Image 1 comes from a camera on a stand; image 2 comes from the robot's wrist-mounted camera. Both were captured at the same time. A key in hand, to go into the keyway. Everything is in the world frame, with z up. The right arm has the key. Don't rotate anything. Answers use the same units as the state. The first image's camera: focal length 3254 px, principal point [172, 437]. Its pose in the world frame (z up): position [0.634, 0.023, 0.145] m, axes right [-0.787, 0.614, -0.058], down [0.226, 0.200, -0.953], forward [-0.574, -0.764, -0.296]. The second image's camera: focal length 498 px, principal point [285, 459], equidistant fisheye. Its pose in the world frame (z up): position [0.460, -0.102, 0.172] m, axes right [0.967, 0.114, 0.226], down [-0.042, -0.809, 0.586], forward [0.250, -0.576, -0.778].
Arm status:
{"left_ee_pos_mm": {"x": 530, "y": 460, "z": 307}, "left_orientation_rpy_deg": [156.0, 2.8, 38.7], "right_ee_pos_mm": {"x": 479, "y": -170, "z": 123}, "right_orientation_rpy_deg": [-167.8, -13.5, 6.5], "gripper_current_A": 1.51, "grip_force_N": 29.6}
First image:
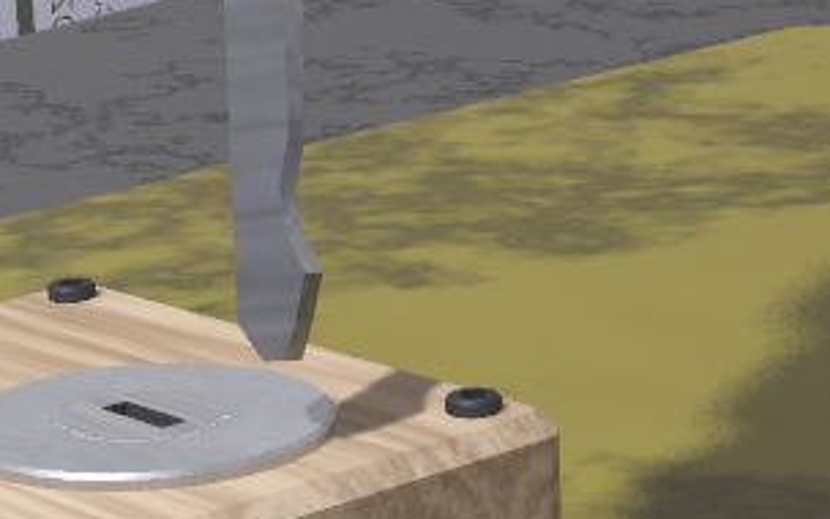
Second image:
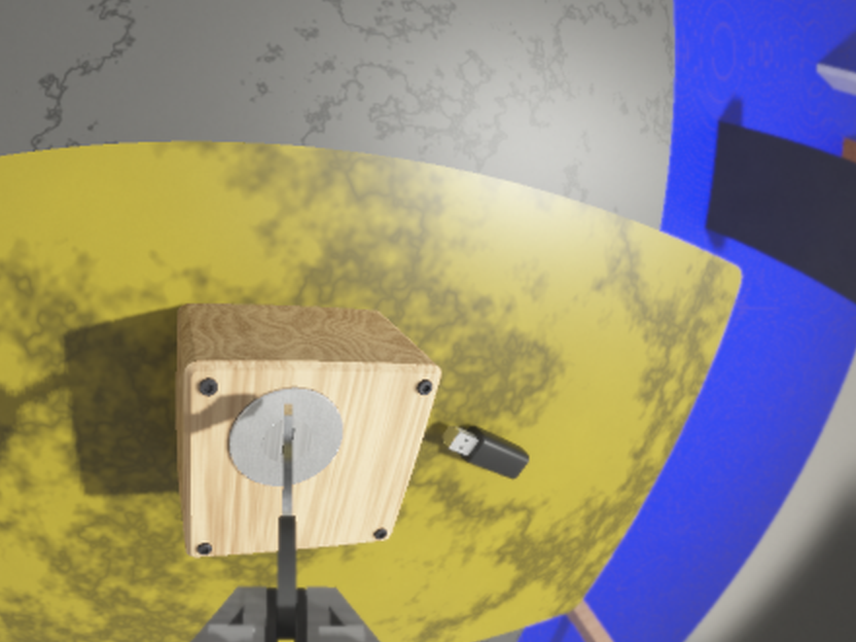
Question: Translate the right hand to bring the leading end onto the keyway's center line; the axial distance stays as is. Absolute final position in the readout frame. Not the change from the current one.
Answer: {"x": 482, "y": -184, "z": 123}

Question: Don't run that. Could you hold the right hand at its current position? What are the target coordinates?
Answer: {"x": 479, "y": -170, "z": 123}
